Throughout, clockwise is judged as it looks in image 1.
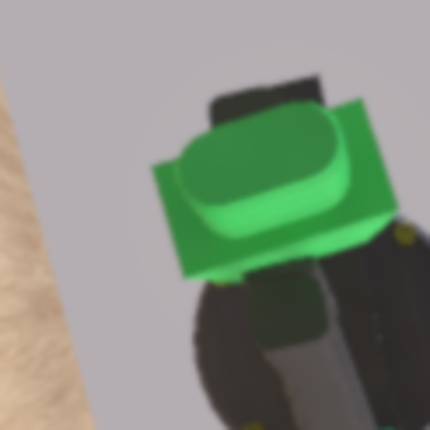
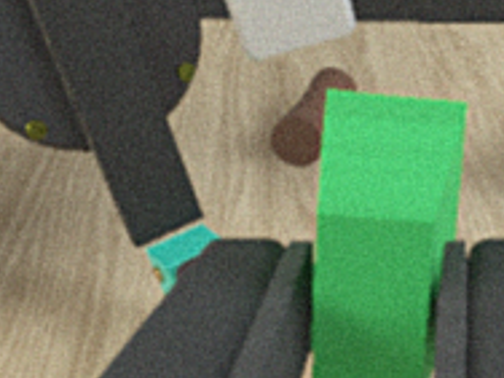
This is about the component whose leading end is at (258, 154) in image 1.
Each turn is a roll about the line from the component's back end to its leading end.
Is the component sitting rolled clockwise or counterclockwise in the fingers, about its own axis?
Counterclockwise
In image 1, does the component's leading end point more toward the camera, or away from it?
Toward
